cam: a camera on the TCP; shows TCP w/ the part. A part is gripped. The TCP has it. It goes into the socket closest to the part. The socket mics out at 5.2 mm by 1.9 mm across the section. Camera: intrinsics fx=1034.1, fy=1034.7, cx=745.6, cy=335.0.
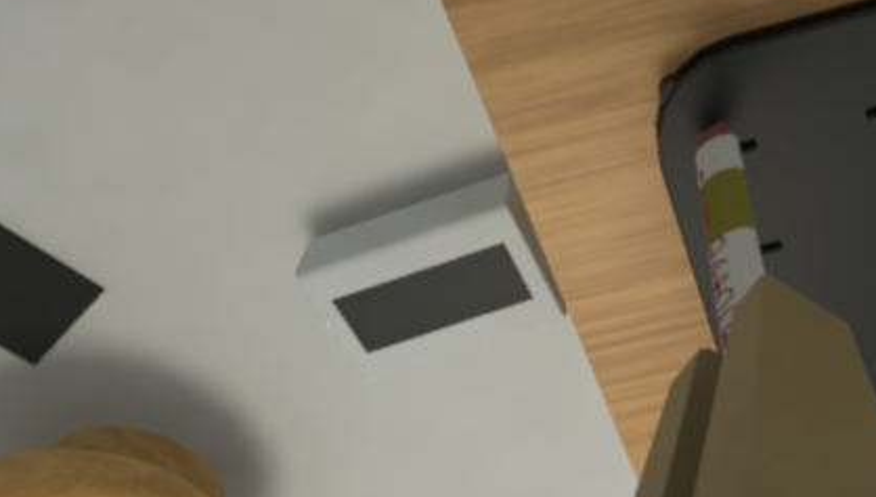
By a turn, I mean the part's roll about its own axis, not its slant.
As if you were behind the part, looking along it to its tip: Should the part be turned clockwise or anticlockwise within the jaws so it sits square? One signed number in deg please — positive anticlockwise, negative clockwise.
23
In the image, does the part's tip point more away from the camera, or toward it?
Away
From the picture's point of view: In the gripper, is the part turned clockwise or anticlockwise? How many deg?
23° clockwise
